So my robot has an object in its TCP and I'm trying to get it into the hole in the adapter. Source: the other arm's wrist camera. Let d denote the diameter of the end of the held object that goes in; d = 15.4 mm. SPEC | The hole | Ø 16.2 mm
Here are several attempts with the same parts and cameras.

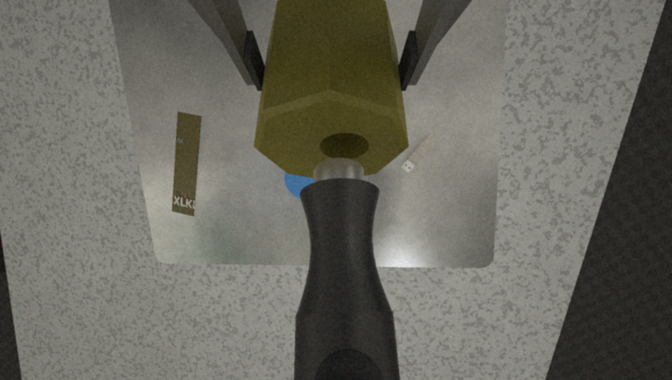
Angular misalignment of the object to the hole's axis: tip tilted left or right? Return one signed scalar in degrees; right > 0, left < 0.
-2
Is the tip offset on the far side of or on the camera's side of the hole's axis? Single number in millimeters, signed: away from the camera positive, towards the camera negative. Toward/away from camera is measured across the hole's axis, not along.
-1.5
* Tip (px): (338, 169)
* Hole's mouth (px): (344, 147)
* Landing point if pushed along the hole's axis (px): (338, 144)

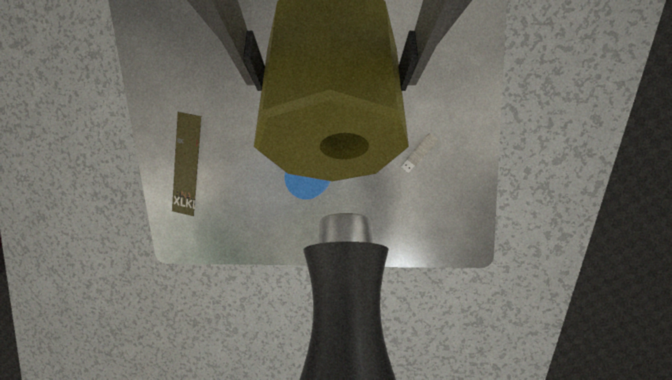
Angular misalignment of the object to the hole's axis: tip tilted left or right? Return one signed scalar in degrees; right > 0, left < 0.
0
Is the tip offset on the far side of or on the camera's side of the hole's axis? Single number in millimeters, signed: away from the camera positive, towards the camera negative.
0.0
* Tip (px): (345, 220)
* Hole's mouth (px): (344, 147)
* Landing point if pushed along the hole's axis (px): (344, 147)

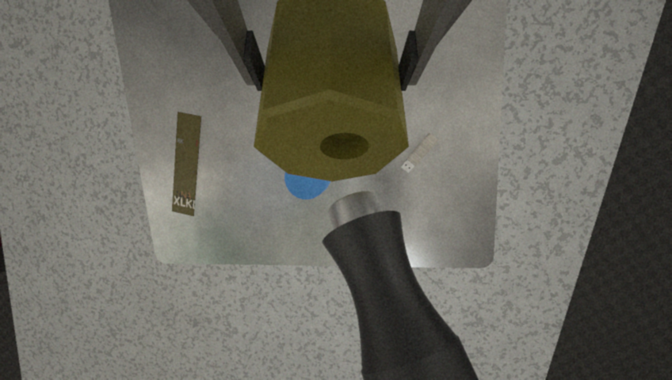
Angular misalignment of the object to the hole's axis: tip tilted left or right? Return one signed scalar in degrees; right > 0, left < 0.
-18
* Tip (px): (351, 203)
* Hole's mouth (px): (344, 147)
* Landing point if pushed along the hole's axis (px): (350, 147)
